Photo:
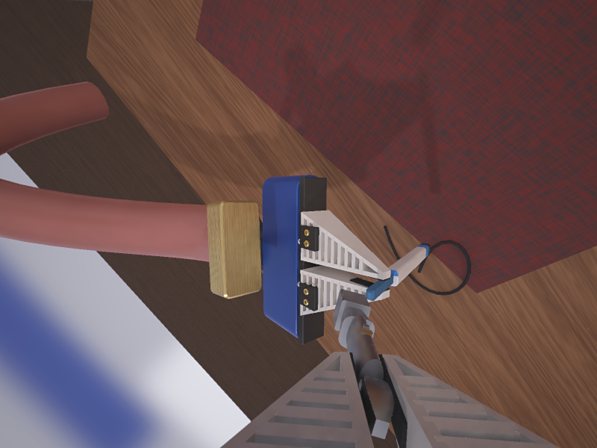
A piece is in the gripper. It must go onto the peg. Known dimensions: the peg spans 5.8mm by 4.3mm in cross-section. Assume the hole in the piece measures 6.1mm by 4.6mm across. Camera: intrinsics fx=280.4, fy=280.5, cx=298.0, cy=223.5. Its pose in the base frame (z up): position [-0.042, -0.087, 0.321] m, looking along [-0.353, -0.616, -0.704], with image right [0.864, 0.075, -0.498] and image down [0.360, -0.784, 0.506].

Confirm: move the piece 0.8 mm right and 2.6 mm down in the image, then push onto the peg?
No. Swing the piece's back end 30° left, pivoting on its leading end. Twist it 13° counterclockwise, as seen from its back end. Then make that move, and guide it straight on.
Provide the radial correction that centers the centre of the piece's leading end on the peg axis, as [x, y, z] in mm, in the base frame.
[1.6, -1.9, 1.1]
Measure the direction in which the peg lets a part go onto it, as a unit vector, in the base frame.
[0.17, -0.38, -0.91]
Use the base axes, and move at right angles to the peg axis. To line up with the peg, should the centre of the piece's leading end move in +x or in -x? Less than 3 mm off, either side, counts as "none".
none
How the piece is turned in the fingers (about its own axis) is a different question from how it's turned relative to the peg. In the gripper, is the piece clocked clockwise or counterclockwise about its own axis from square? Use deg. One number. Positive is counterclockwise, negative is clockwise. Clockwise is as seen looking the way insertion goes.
-13
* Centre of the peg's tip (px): (369, 295)
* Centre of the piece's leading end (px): (349, 305)
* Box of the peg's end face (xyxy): [365, 290, 373, 301]
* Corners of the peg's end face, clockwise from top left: (366, 290), (373, 291), (372, 301), (365, 299)
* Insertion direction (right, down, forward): [0.57, -0.10, 0.81]
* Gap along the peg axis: 23.7 mm
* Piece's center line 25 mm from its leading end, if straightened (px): (322, 326)
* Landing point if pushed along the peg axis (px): (368, 290)
